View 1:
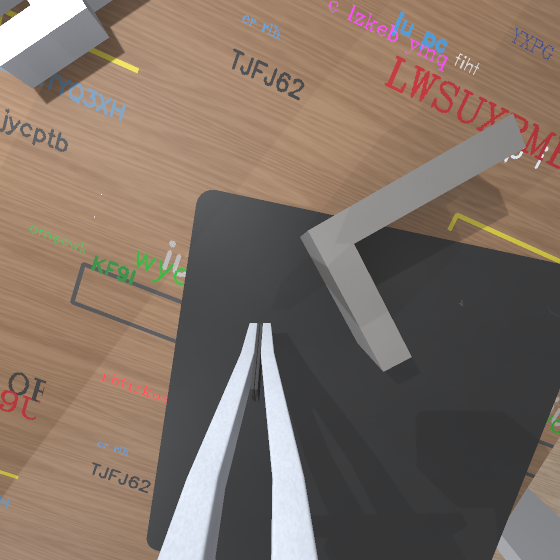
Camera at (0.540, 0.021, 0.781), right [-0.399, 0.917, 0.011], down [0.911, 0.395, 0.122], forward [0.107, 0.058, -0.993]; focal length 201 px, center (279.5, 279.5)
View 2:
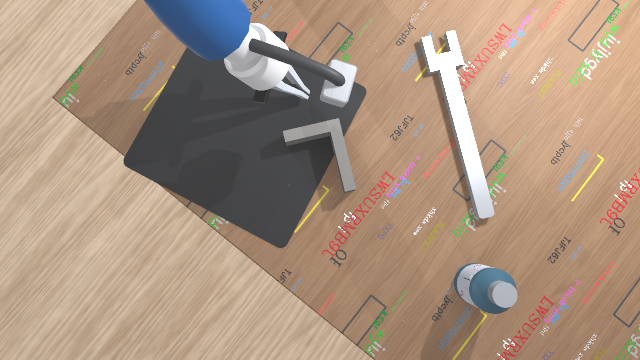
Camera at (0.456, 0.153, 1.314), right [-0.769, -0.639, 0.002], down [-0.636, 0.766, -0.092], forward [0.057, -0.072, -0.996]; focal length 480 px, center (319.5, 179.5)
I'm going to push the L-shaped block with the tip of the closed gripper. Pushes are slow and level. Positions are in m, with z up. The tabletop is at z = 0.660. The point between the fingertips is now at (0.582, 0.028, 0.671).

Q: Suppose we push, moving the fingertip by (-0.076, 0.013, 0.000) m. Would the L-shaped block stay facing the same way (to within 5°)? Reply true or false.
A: false

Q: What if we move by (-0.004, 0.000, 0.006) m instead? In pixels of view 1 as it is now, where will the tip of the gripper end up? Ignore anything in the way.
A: (262, 327)
